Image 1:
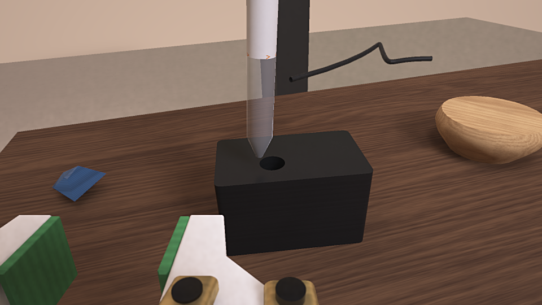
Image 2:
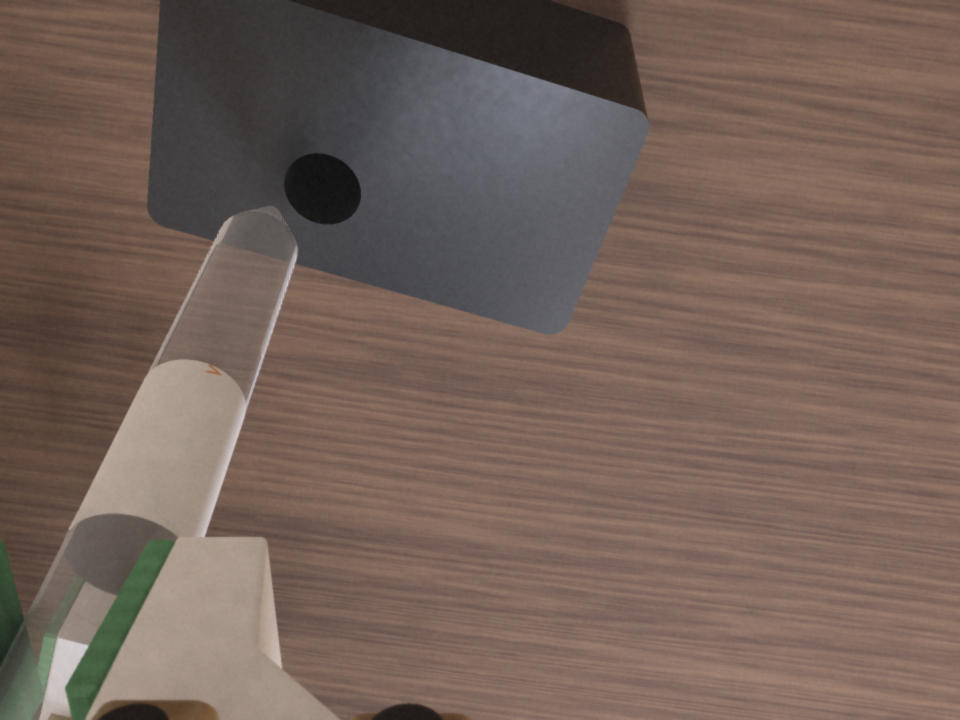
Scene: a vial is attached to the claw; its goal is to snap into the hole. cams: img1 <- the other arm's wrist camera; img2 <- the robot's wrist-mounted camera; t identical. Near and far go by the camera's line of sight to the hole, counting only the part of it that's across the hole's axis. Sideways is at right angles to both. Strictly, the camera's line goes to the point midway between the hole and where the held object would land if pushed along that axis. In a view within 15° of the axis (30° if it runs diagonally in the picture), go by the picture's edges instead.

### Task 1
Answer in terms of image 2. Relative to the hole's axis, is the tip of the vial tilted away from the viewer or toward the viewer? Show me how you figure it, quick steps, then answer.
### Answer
If it were straight, the vial would be seen about 32° from end-on
It's seen about 30° from end-on
Its back end leans 32 - 30 = 2° toward the viewer, so its tip points away from the viewer
=> Away

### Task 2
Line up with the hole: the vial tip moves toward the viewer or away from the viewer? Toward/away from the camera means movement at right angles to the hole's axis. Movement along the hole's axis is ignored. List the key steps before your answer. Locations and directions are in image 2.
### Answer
Image 2: tip at [271, 214], hole at [322, 189]
Image 1: tip at [259, 156], hole at [272, 163]
Let g be the gap along the axis, d the offset away from image 2's camera, and s the offset to the right in image 2
s ≈ -5.0 mm
In image 2 it looks 6.9 mm out along the axis: 0.48 g + 0.87 d + 0.03 s = 6.9
In image 1 it looks 3.3 mm out along the axis: 0.84 g - 0.54 d - 0.1 s = 3.3
Solving: g = 6.3 mm, d = 4.6 mm
=> Toward

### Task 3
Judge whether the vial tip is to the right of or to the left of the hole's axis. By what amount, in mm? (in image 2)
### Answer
Left, 5.0 mm
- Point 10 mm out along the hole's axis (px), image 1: [271, 144]
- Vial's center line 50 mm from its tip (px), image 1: [261, 42]
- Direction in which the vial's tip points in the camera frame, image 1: [-0.03, 0.87, 0.49]
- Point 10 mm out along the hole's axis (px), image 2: [307, 219]
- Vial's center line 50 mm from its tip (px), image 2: [182, 429]
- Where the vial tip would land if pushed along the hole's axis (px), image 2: [281, 196]
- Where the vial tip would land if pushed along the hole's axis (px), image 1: [259, 167]
